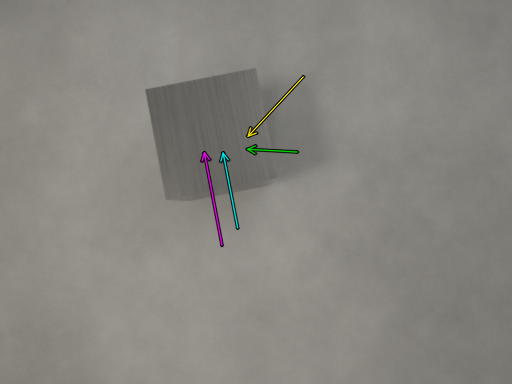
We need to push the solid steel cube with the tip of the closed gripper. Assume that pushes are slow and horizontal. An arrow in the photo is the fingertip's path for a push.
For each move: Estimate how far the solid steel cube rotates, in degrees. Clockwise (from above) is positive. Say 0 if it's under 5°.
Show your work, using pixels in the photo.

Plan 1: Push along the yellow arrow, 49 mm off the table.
Center of mass: (218, 144)
Path: (303, 76) to (248, 136)
Looking along the push, its line passes 13 mm left of the center of mass.
Pushing on the left turns it clockwise.
Answer: 18
